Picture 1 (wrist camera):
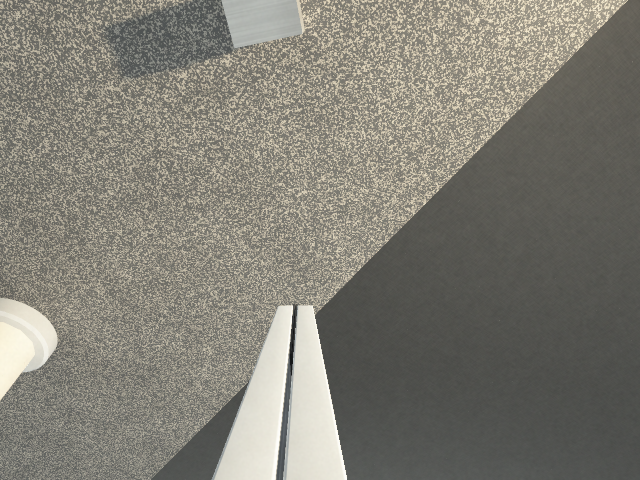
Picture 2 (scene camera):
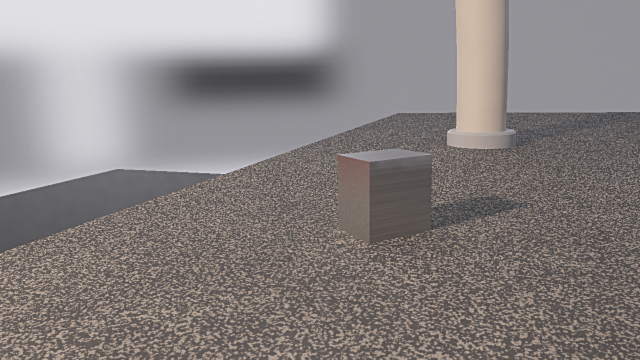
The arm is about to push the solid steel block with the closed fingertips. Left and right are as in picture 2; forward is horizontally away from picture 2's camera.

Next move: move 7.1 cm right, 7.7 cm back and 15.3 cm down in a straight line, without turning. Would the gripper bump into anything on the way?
No.
